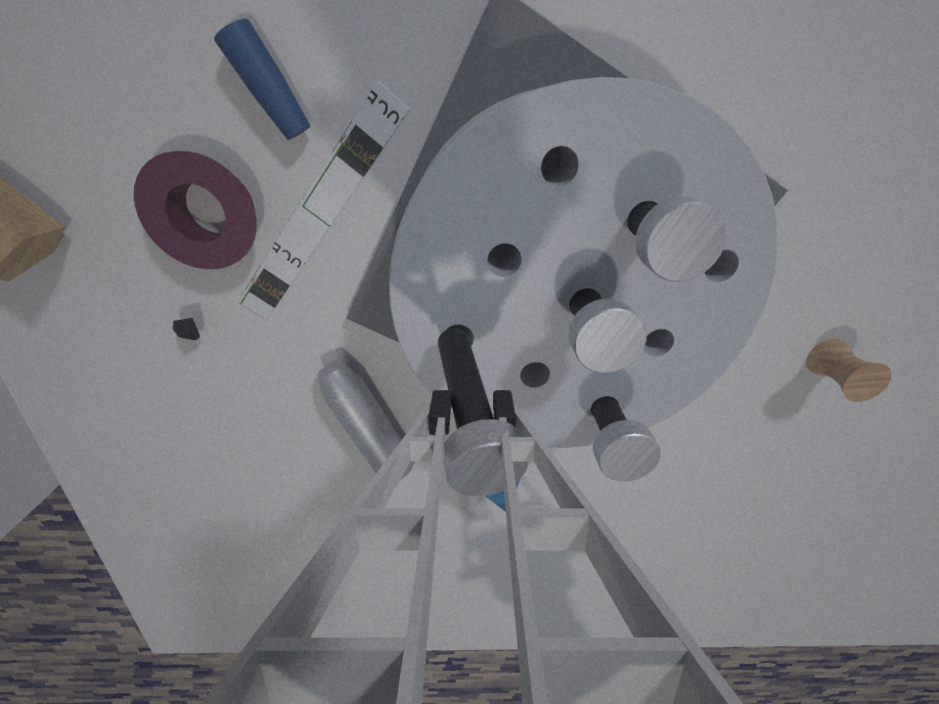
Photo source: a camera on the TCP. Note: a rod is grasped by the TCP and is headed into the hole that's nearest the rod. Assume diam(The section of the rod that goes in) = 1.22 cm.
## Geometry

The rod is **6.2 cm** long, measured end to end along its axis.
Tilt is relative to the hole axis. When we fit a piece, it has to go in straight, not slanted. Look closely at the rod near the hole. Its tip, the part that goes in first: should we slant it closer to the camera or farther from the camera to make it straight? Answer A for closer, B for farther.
B
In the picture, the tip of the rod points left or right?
left
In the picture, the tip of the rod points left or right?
left
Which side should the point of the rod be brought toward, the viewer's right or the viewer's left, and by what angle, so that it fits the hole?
The viewer's right, 10°
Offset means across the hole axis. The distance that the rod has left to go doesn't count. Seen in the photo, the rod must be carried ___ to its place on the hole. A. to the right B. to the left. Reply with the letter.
A
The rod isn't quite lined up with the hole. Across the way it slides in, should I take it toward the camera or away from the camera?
away
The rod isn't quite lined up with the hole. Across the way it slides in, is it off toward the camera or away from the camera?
toward
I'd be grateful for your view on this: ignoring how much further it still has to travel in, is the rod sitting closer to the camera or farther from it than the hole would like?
closer
